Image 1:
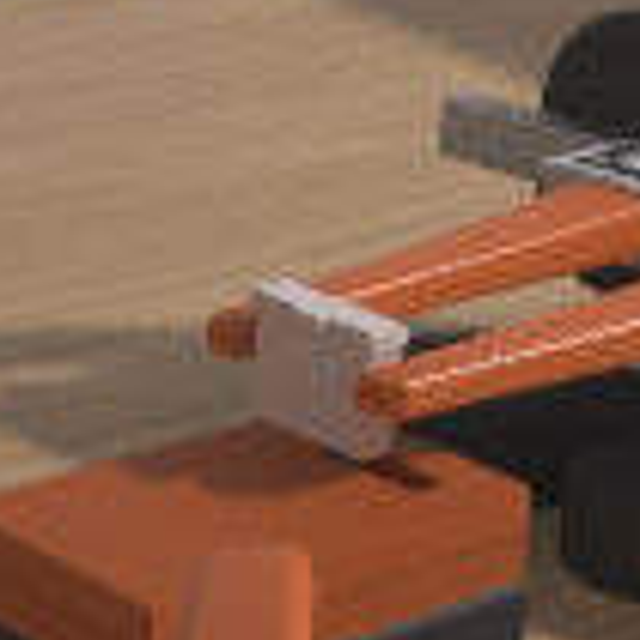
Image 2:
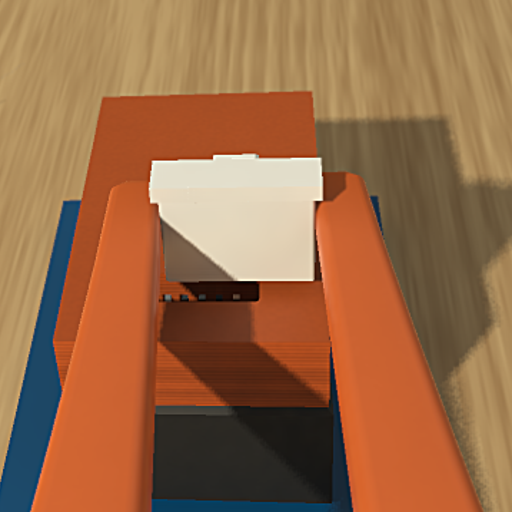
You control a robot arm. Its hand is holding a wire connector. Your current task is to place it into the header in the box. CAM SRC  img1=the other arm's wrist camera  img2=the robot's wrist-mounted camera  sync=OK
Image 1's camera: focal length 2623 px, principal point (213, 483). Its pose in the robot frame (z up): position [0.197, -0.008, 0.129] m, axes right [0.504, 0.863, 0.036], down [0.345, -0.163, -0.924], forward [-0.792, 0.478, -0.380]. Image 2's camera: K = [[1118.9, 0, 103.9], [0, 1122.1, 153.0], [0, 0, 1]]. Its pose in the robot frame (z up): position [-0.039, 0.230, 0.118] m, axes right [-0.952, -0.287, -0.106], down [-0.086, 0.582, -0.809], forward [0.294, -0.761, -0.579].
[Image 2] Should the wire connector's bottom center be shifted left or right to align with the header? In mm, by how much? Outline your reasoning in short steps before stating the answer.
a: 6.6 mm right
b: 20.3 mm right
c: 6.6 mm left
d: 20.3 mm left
Bottom at (239, 269), header at (184, 287)
Gap along the axis ≈ 1.4 mm
Pushed straight in, it lands at (240, 278)
Its miss has a component of 56.7 px right
Scale that way ≈ 8.59 px/mm
Offset = 56.7 / 8.59 = 6.6 mm
Answer: c
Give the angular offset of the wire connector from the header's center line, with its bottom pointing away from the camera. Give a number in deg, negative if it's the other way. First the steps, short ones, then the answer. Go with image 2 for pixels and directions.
Bottom at (239, 269)
10 mm back along its center line: (236, 203)
If it were straight, that would be at (236, 202)
The difference has a component of 0.9 px towards the camera
At about 5.63 px/mm, that's 0.9 / 5.63 = 0.2 mm
Its top leans asin(0.2 / 10) = 1° that way, so its bottom points away from the camera
Answer: +1
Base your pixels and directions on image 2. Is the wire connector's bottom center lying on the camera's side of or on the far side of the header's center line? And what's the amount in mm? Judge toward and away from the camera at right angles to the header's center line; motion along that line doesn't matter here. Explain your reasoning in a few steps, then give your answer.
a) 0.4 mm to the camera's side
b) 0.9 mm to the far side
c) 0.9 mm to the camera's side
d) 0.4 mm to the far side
Image 2: bottom at (239, 269), header at (184, 287)
Image 1: bottom at (319, 434), header at (372, 462)
Let g be the gap along the axis, d the offset away from image 2's camera, and s the offset to the right in image 2
s ≈ 6.6 mm
In image 2 it looks 1.5 mm out along the axis: 0.74 g + 0.68 d - 0.02 s = 1.5
In image 1 it looks 2.6 mm out along the axis: 0.93 g - 0.28 d + 0.24 s = 2.6
Solving: g = 1.4 mm, d = 0.9 mm
Answer: b
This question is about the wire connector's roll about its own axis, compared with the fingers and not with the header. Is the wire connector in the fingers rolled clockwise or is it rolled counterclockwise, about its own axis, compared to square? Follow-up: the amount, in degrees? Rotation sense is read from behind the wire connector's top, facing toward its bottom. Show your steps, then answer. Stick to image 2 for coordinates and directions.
Across its bottom, its midline runs from (167, 270) to (314, 269)
Square in the fingers, that would run from (167, 272) to (314, 267)
So it's rolled about 3° clockwise
Answer: Clockwise, 3°
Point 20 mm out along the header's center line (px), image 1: (384, 280)
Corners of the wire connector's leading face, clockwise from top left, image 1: (250, 415), (281, 407), (391, 454), (360, 463)
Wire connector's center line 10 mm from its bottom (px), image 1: (326, 345)
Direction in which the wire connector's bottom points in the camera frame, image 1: [-0.05, 0.93, 0.37]
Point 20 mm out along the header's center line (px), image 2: (172, 148)
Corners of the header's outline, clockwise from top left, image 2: (112, 273), (259, 273), (259, 302), (108, 302)
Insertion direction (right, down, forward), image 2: [0.11, 0.81, 0.58]
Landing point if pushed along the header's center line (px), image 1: (319, 447)
